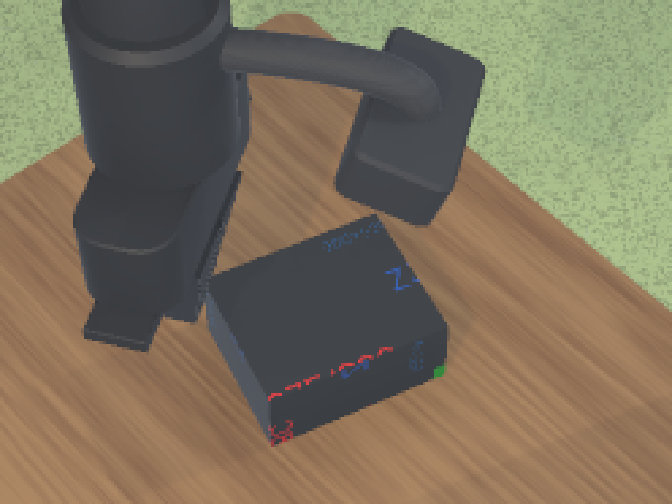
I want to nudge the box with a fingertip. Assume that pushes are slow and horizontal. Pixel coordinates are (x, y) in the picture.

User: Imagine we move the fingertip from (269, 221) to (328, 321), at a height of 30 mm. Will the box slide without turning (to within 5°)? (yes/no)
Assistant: yes
